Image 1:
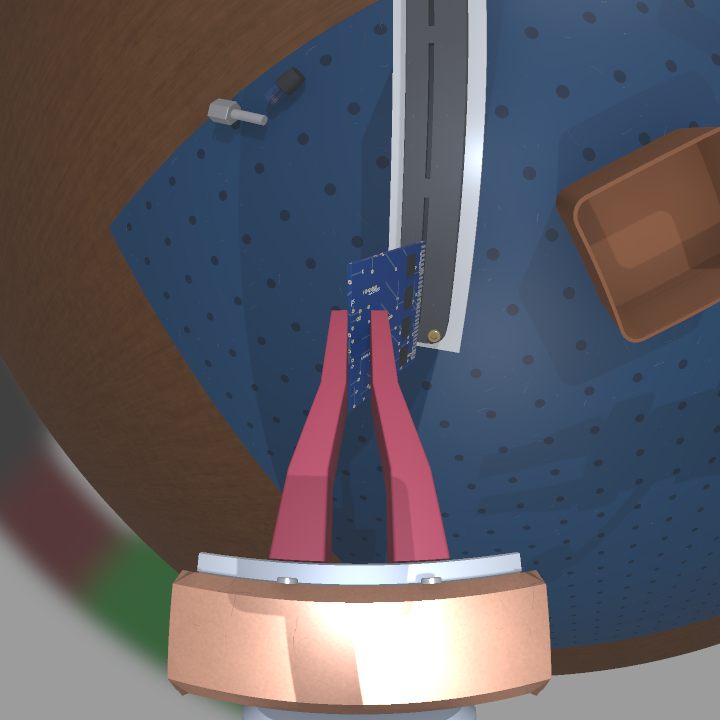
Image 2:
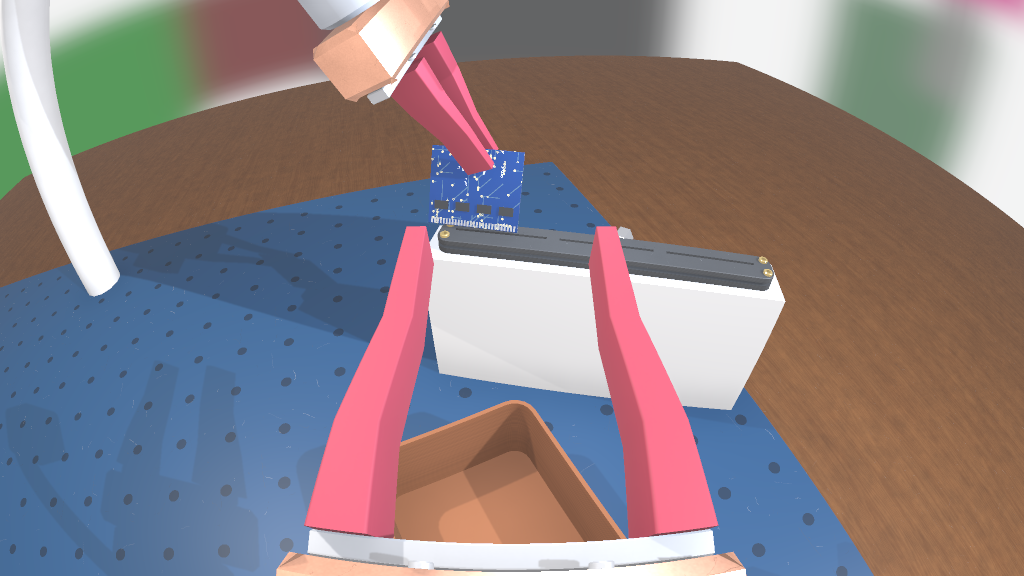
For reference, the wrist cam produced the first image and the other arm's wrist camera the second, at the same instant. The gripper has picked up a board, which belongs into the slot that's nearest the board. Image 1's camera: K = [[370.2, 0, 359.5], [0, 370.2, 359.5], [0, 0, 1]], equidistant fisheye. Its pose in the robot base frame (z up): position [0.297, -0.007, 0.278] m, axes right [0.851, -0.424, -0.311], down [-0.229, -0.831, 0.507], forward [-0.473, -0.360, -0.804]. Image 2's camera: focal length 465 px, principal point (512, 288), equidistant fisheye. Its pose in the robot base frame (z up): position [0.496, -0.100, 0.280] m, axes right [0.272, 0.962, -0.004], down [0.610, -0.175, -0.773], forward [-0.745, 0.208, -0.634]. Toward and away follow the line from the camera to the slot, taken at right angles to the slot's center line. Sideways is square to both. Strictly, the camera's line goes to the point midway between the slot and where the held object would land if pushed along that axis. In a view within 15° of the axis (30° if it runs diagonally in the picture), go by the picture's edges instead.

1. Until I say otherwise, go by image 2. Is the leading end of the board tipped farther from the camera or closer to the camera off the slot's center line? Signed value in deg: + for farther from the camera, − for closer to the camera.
-19

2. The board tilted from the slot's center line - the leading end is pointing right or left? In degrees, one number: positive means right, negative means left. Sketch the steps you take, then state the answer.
Leading end at (472, 227)
30 mm back along its center line: (475, 180)
If it were straight, that would be at (469, 185)
The difference has a component of 5.6 px right
At about 1.64 px/mm, that's 5.6 / 1.64 = 3.4 mm
Its rear end leans asin(3.4 / 30) = 7° that way, so its leading end points left
Answer: -7

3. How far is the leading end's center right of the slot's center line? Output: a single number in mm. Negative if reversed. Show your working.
Leading end at (472, 227), slot at (500, 233)
Gap along the axis ≈ 2.7 mm
Pushed straight in, it lands at (472, 230)
Its miss has a component of 28.0 px left
Scale that way ≈ 1.58 px/mm
Offset = 28.0 / 1.58 = 17.7 mm
Answer: -17.7

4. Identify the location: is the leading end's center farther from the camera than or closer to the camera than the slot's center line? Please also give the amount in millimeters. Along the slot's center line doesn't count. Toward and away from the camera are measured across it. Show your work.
Image 2: leading end at (472, 227), slot at (500, 233)
Image 1: leading end at (419, 304), slot at (422, 263)
Let g be the gap along the axis, d the offset away from image 2's camera, and s the offset to the right in image 2
s ≈ -17.7 mm
In image 2 it looks 4.3 mm out along the axis: 0.84 g + 0.54 d + 0.02 s = 4.3
In image 1 it looks 7.9 mm across the axis (right is positive): -0.77 d - 0.64 s = 7.9
Solving: g = 2.7 mm, d = 4.5 mm
Answer: farther, 4.5 mm
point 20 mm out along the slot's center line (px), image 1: (414, 277)
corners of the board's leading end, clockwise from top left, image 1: (422, 242), (426, 243), (415, 358), (412, 357)
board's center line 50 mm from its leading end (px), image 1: (349, 344)
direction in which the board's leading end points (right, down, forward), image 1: [0.61, -0.40, 0.68]
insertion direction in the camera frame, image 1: [0.31, -0.51, 0.80]
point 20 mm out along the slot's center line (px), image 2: (499, 205)
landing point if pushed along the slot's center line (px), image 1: (420, 301)

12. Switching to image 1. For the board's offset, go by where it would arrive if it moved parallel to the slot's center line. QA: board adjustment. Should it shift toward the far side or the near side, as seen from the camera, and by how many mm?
Near side, 17.0 mm
